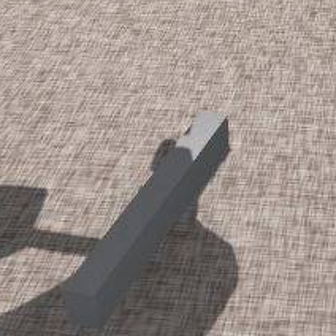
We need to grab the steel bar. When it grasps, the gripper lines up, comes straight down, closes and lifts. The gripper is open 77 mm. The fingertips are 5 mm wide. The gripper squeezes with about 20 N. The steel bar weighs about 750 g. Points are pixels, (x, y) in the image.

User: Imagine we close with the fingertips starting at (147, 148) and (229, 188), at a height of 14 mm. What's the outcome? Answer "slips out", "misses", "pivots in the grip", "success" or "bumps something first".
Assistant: pivots in the grip
